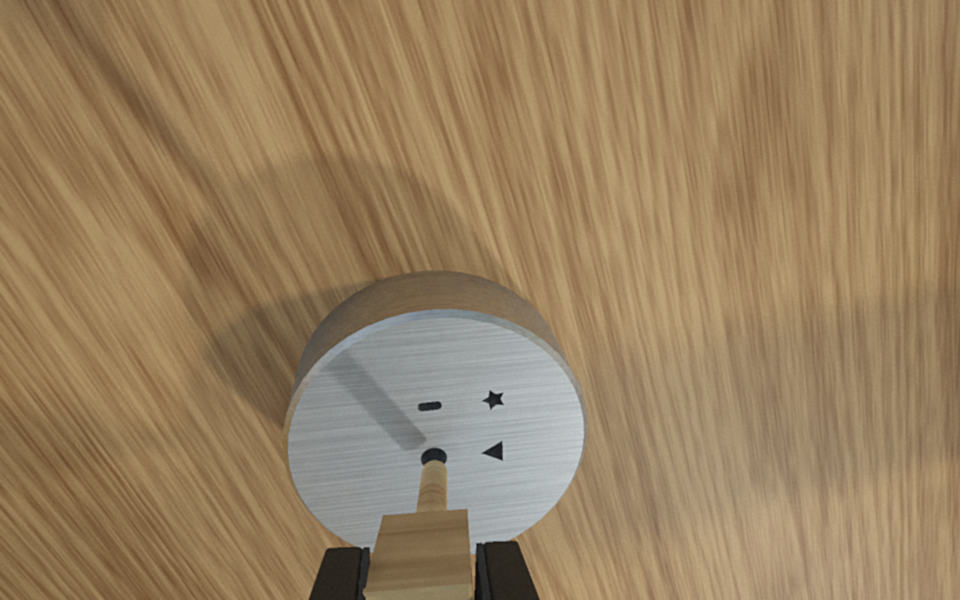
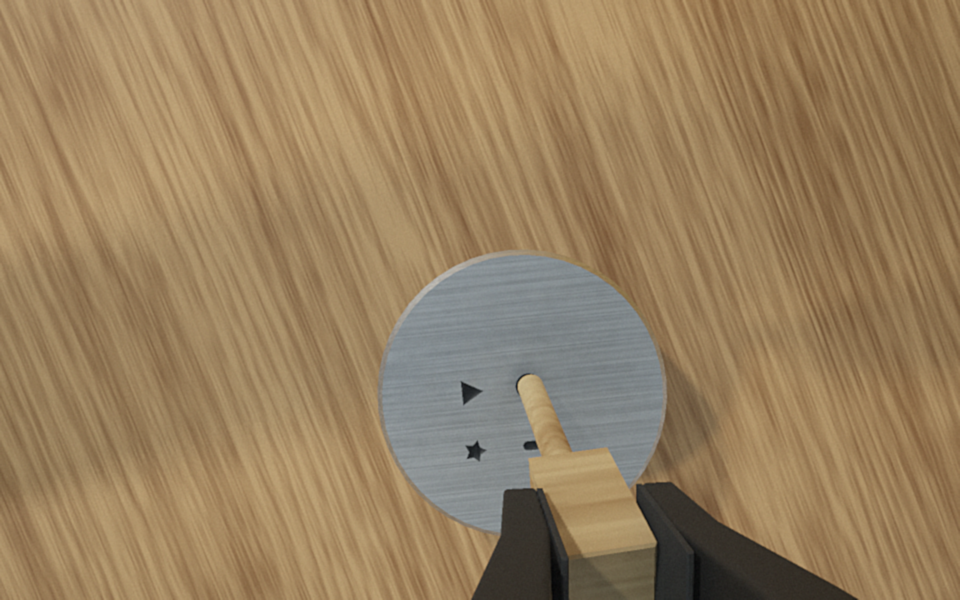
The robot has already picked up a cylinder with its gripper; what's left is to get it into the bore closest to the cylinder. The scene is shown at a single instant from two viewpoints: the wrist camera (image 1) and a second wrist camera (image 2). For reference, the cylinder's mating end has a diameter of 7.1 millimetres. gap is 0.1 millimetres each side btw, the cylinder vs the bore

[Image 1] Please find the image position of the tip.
x=434, y=473
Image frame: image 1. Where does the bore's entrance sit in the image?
x=433, y=458
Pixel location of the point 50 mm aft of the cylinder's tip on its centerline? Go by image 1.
x=427, y=566
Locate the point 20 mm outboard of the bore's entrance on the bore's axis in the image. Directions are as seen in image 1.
x=439, y=510
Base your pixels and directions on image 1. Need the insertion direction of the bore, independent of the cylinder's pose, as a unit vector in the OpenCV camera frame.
[-0.13, -0.41, 0.90]
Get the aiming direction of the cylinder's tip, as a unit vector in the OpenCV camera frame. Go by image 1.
[-0.04, -0.09, 1.00]
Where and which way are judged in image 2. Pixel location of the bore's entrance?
x=528, y=386
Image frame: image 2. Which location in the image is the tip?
x=530, y=386
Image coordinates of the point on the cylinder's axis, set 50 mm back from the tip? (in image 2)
x=575, y=502
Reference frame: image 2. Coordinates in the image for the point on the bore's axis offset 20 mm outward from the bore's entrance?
x=535, y=399
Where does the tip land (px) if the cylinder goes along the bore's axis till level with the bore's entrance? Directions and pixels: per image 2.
x=528, y=383
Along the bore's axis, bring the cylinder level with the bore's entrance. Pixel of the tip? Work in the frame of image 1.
x=433, y=461
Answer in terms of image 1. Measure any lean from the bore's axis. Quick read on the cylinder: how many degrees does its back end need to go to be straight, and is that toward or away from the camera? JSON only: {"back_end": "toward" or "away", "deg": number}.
{"back_end": "away", "deg": 20}
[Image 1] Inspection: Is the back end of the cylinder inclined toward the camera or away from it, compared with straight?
The back end is inclined 20° toward the camera.
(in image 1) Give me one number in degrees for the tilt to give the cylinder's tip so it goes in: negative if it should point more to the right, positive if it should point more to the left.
+4°
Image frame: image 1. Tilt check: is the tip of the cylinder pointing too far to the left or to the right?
right
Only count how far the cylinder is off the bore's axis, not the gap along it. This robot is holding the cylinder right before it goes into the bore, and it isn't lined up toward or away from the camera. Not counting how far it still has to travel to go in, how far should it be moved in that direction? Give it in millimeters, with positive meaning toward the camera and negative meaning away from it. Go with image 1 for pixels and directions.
+0.9 mm
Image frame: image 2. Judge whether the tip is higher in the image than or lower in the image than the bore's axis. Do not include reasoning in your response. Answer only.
higher
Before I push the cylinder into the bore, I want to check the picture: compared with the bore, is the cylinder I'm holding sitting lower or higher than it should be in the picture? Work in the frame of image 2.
higher
